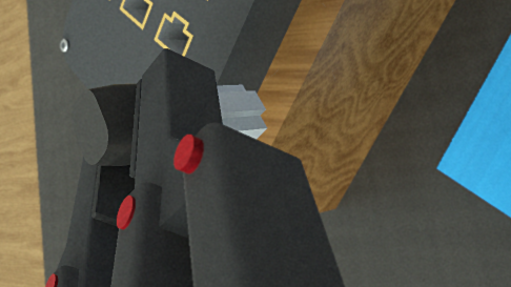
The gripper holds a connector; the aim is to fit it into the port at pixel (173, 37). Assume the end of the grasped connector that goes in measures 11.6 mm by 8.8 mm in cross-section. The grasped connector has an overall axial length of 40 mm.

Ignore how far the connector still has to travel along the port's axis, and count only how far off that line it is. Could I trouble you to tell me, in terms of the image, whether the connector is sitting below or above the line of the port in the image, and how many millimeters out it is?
Below, 19 mm
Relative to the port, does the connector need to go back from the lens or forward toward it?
Back from the lens, 37 mm.
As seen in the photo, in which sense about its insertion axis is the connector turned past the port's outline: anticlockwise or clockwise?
clockwise
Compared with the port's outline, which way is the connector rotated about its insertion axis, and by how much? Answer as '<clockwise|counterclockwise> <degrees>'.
clockwise 20
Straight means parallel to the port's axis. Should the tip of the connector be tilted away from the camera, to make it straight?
Yes
